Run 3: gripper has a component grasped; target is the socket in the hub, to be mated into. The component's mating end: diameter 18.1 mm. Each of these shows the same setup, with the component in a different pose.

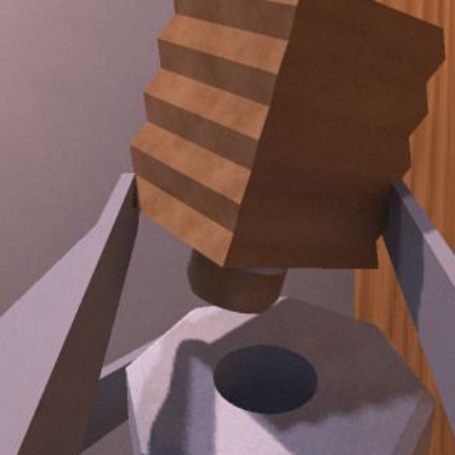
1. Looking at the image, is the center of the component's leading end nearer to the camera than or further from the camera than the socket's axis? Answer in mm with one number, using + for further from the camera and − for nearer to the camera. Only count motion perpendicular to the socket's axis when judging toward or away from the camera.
7
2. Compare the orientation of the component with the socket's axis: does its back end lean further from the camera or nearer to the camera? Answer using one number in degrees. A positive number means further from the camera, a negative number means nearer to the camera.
13
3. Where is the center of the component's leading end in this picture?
[229, 295]
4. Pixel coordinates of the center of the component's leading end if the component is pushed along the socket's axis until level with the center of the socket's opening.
[228, 352]
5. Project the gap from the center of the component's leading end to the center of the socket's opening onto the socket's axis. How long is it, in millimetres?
13 mm

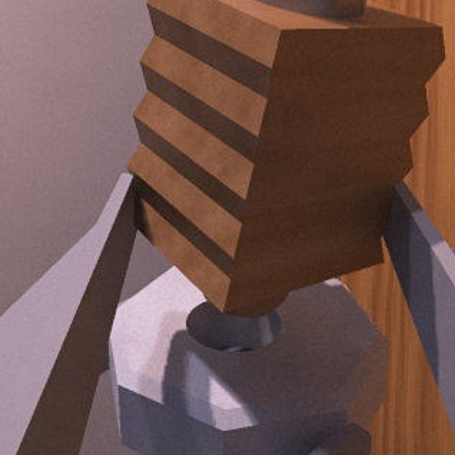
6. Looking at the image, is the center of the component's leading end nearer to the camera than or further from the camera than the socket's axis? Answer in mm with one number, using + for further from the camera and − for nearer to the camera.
-2
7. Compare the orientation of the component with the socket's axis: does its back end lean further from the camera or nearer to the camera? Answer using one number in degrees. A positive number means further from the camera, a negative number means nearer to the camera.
-3
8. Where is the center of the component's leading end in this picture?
[240, 293]
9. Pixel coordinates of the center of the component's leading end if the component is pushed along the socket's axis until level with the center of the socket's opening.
[239, 327]
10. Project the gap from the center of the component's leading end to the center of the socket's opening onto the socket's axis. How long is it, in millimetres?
8 mm

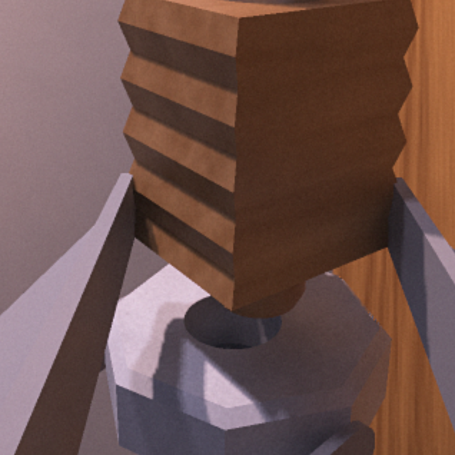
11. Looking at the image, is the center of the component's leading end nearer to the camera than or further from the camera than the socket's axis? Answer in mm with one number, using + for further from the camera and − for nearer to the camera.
-1
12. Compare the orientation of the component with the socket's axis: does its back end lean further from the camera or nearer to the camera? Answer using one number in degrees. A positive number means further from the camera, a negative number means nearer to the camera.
0
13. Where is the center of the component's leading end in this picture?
[257, 295]
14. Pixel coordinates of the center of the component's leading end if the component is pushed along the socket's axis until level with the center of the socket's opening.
[257, 321]
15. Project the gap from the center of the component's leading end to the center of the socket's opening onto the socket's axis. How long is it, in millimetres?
6 mm

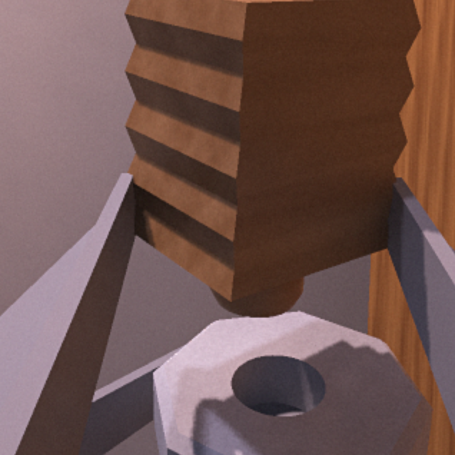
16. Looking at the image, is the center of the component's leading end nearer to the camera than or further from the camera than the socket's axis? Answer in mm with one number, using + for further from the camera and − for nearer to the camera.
-2
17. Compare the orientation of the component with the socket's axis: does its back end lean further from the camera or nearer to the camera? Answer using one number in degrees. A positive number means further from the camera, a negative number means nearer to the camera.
3
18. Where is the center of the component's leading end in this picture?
[255, 297]
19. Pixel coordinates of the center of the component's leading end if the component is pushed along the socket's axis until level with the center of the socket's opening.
[252, 389]
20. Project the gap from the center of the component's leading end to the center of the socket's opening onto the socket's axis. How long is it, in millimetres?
22 mm

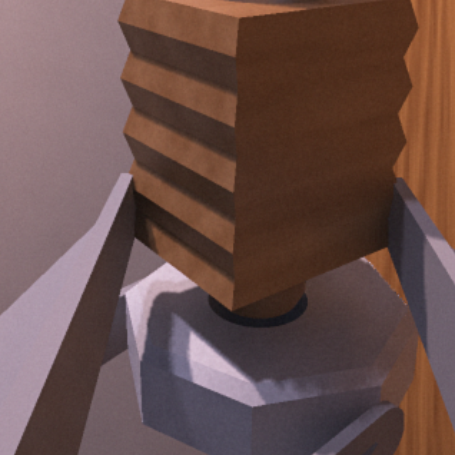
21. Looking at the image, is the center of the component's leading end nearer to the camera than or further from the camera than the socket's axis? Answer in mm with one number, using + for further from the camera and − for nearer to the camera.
0
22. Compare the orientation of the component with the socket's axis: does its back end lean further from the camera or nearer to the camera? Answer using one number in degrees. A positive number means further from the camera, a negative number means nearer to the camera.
0
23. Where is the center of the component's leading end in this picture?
[257, 295]
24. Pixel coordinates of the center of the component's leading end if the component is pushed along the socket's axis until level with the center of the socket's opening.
[257, 298]
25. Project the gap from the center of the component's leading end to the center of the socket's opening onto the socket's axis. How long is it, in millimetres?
1 mm

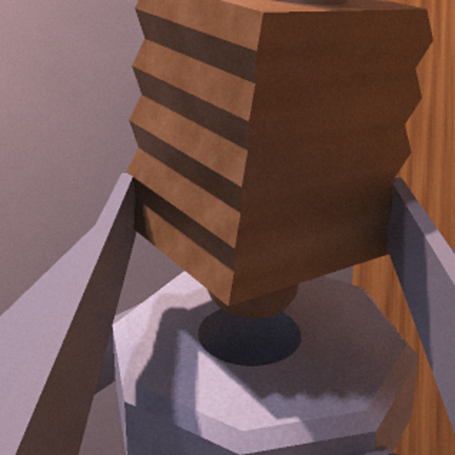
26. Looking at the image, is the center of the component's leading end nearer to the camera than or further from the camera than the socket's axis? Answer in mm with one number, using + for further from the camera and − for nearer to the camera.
7
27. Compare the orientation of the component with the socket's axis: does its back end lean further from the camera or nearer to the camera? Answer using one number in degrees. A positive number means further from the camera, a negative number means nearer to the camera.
1
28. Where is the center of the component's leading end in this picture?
[249, 295]
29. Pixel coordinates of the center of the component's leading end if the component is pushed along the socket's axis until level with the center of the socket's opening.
[248, 313]
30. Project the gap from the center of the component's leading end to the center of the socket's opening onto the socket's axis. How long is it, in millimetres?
4 mm

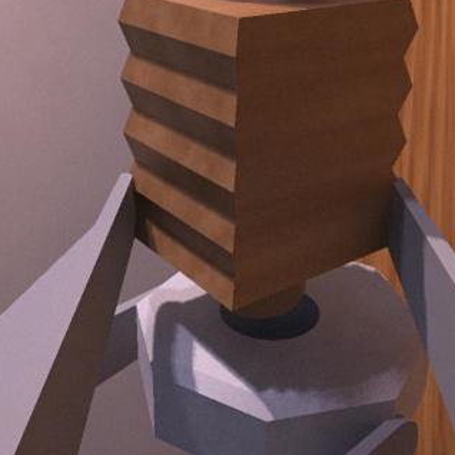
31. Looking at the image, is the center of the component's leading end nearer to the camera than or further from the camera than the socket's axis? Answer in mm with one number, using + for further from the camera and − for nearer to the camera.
1
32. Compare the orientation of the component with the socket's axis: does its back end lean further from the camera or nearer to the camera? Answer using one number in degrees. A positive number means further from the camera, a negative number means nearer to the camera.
0
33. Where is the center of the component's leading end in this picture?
[257, 295]
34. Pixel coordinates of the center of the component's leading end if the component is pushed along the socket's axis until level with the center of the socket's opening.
[257, 307]
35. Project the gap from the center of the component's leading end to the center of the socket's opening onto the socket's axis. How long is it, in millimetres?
3 mm

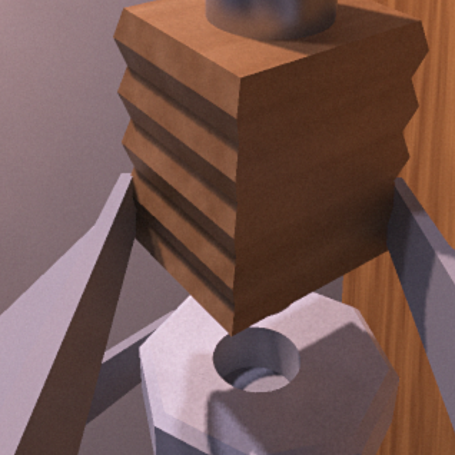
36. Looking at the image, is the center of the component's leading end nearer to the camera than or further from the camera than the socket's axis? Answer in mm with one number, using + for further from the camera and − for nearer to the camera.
-4
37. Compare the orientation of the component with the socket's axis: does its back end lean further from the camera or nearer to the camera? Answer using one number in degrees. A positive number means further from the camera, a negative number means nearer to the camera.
-3
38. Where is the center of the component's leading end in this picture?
[257, 288]
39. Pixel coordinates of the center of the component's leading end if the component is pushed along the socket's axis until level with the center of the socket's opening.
[254, 371]
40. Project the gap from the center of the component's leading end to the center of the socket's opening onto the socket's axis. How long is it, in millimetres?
23 mm
